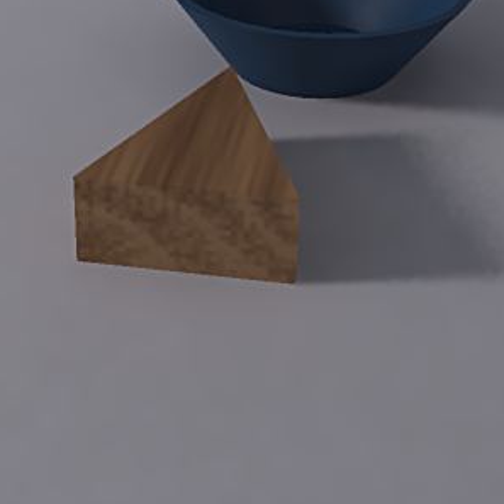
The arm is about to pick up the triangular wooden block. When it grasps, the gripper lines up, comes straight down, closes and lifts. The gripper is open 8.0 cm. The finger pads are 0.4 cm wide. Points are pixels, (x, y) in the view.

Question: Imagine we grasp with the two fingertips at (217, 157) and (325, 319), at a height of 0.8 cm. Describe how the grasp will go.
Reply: A finger hits the triangular wooden block on the way in.
